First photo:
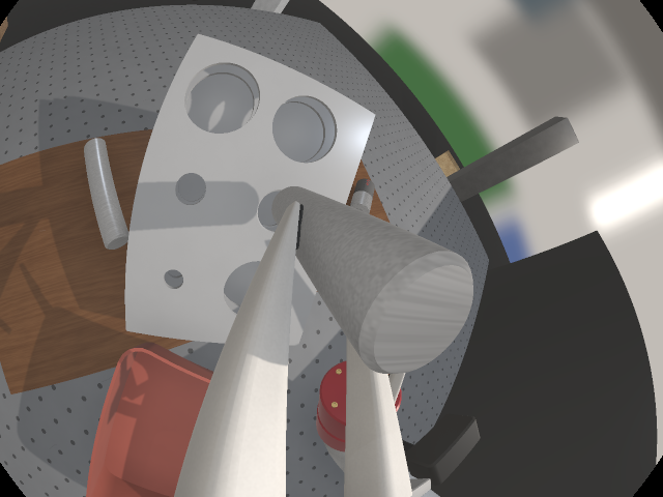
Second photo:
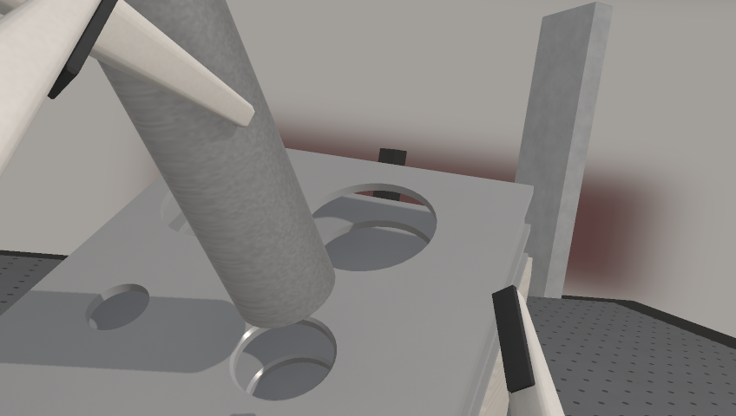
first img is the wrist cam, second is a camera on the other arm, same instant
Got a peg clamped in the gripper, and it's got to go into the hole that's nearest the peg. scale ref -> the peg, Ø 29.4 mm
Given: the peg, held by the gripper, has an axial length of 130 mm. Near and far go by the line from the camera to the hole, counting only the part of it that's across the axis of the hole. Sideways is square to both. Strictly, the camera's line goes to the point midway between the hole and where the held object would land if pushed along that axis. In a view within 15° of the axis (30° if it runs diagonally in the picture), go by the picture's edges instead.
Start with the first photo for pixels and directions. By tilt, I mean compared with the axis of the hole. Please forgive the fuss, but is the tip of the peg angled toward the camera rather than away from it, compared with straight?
No
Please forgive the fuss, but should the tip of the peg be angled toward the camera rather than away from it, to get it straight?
Yes
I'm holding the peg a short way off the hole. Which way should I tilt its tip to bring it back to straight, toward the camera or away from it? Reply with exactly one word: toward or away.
toward
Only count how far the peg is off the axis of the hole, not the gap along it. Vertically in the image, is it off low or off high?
High
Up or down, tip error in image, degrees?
Up 4.6°
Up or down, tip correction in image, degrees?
Down 4.6°
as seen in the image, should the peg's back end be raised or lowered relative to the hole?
it should be raised.
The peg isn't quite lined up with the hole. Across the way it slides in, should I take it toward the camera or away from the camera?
toward
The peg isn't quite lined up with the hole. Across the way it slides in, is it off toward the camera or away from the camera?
away
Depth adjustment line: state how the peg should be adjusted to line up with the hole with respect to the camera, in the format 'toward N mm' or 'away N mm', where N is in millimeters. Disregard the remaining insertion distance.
toward 0.9 mm
